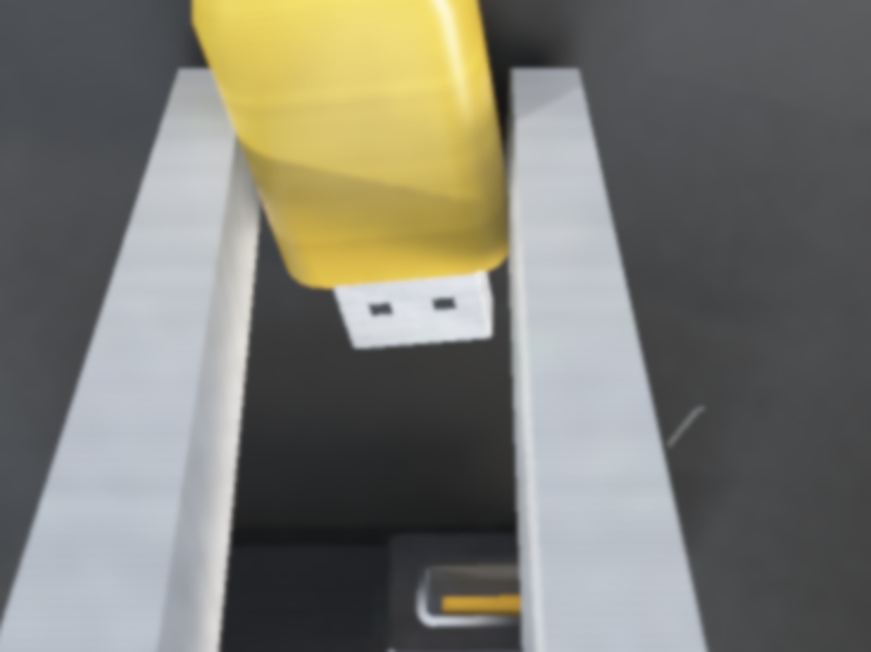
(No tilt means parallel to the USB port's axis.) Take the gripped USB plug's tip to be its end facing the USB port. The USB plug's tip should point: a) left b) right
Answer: a

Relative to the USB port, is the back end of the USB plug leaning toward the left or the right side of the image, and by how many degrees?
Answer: Toward the left side, 8 degrees

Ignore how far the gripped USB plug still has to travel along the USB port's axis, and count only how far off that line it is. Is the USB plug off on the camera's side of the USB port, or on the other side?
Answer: the other side

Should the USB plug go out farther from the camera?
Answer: No

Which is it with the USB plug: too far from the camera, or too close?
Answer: Too far from the camera, 10.8 mm.

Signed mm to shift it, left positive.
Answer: -6.7 mm

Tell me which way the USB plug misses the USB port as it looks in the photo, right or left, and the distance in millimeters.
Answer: Left, 6.7 millimeters

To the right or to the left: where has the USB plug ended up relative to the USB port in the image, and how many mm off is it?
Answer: To the left, 6.7 mm
